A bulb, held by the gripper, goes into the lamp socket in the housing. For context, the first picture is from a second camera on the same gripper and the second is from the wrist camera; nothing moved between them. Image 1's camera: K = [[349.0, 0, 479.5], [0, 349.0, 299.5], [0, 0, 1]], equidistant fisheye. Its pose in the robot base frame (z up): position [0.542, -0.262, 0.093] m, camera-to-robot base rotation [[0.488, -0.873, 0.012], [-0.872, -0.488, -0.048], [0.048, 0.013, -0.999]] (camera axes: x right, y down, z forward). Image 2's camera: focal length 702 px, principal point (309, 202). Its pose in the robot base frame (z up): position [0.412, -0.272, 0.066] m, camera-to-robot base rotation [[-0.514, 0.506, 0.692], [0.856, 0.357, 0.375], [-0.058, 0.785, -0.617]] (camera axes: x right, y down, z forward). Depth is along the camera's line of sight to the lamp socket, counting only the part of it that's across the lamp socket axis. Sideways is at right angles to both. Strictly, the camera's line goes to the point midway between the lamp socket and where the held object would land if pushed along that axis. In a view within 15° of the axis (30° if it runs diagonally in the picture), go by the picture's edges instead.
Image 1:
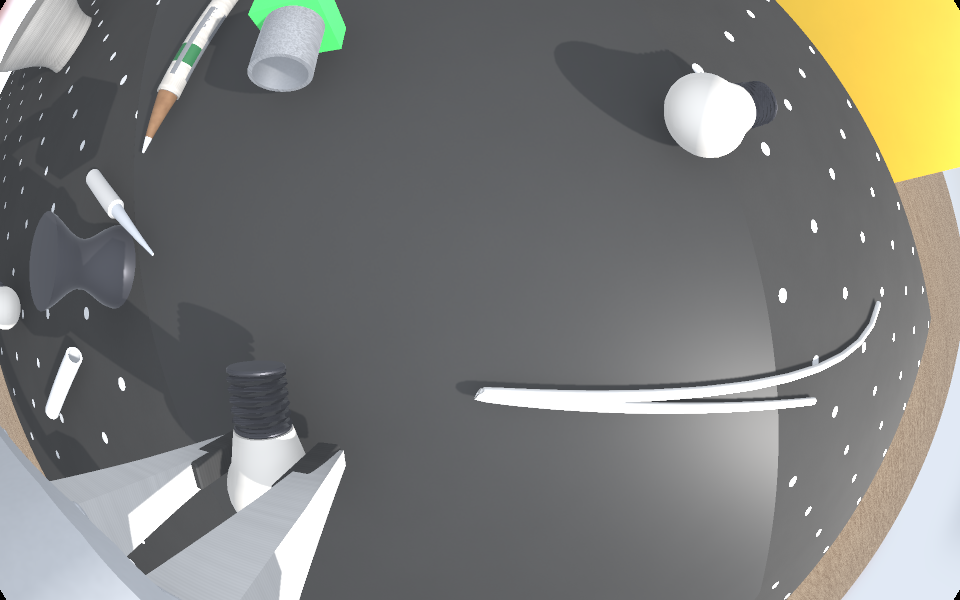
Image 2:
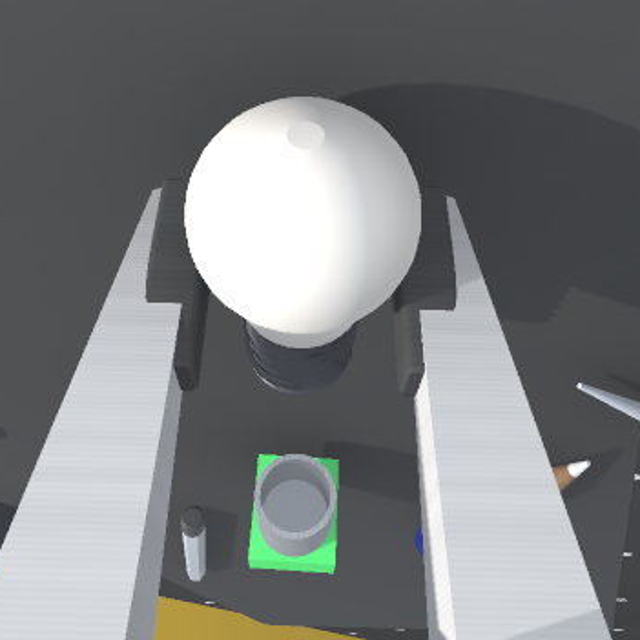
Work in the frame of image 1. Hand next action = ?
It's lined up and straight, so guide it straight in.
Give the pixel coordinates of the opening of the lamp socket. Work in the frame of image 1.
(280, 74)
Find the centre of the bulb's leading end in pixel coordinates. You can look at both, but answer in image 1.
(255, 365)
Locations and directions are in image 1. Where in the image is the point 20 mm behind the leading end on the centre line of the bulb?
(265, 438)
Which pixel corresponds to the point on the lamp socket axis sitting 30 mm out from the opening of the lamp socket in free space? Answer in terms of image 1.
(261, 167)
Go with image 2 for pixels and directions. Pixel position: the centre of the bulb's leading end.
(299, 347)
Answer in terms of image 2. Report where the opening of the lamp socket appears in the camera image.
(295, 494)
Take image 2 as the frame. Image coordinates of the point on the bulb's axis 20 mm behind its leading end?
(301, 280)
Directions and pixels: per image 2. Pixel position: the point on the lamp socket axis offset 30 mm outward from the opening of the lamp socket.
(296, 454)
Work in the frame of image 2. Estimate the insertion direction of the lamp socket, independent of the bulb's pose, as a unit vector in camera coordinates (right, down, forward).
[-0.02, 0.62, 0.79]
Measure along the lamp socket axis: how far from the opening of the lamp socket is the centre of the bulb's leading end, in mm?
81.2 mm
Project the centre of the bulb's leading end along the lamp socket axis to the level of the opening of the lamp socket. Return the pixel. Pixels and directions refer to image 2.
(295, 495)
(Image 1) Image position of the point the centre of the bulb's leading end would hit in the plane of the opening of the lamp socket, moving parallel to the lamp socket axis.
(279, 73)
